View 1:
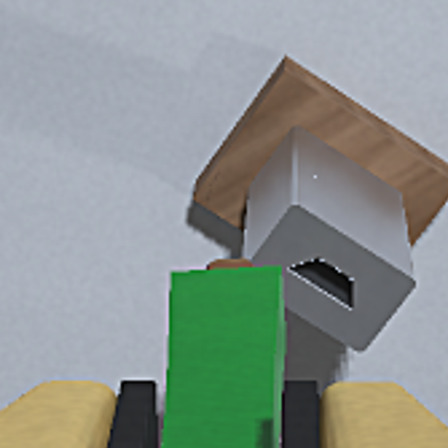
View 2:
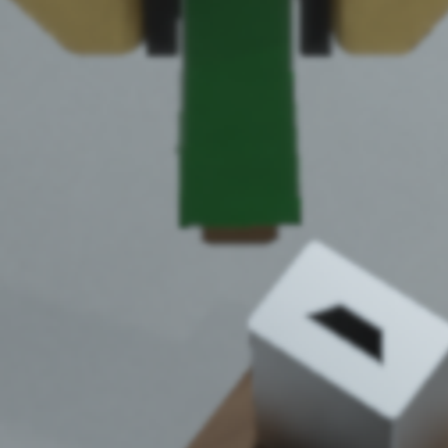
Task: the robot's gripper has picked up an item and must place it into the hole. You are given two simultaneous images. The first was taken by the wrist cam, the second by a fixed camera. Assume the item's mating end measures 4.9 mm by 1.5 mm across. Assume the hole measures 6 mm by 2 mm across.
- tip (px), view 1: (230, 265)
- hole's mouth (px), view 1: (328, 279)
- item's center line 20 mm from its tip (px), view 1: (223, 403)
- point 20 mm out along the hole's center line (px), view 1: (332, 413)
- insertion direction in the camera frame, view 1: [0.01, -0.33, 0.94]
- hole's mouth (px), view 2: (352, 328)
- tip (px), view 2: (239, 238)
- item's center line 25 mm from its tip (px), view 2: (237, 30)
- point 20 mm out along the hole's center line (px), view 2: (352, 177)
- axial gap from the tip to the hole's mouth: 5.4 mm
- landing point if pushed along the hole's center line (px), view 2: (242, 277)
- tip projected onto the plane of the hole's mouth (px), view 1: (233, 235)

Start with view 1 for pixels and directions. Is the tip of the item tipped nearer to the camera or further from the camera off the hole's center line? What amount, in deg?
further, 0.4°

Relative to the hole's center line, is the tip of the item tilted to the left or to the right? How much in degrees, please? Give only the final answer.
left, 1.3°

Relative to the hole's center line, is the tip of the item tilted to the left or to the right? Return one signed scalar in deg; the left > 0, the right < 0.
+1.3

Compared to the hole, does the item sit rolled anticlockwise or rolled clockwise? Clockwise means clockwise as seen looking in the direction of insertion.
anticlockwise

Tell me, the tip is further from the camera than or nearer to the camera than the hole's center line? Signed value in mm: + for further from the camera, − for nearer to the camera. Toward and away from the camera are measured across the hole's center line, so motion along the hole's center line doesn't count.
-3.4

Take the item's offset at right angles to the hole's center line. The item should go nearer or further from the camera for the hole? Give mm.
Further, 3.4 mm.

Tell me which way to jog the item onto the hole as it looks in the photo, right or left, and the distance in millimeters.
Right, 7.3 millimeters

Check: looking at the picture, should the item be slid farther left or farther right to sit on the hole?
Farther right

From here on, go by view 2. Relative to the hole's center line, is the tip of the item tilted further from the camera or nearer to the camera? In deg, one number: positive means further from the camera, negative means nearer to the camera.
-0.3
